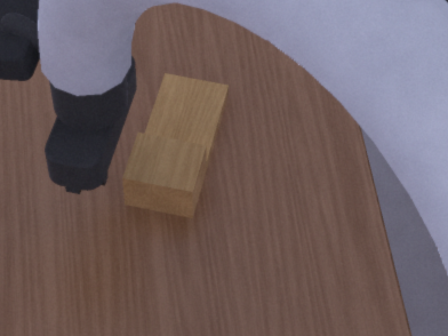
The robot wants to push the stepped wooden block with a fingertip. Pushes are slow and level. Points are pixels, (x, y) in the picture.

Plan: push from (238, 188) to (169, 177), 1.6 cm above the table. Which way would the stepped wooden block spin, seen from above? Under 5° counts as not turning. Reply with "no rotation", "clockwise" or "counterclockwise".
clockwise
